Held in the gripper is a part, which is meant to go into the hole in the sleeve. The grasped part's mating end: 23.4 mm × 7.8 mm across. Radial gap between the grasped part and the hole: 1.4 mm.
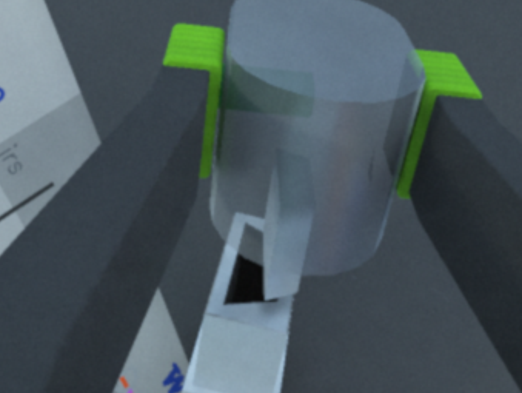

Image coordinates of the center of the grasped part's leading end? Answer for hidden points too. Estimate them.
[278, 266]
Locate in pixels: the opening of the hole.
[258, 265]
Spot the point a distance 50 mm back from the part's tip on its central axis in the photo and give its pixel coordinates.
[311, 88]
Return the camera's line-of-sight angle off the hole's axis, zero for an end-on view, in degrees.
47°
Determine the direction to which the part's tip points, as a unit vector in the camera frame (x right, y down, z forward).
[-0.12, 0.88, 0.45]
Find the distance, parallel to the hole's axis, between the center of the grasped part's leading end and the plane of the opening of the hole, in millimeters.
3 mm
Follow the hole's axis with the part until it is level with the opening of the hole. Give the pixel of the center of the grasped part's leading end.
[276, 275]
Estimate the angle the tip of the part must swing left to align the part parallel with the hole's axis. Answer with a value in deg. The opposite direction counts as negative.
2
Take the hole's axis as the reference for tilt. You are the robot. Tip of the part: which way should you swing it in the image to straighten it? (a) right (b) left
b
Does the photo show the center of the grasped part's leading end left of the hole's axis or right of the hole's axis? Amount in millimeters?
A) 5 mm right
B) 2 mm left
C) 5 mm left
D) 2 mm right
A
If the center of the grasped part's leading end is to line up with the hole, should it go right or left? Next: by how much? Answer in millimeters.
Left, 5 mm
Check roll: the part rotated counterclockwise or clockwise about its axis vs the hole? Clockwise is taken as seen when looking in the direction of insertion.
Counterclockwise
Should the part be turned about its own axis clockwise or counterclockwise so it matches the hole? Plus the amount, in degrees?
Clockwise, 9°
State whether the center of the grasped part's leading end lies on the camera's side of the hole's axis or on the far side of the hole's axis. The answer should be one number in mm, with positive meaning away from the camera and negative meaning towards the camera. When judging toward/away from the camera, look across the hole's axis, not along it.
-2
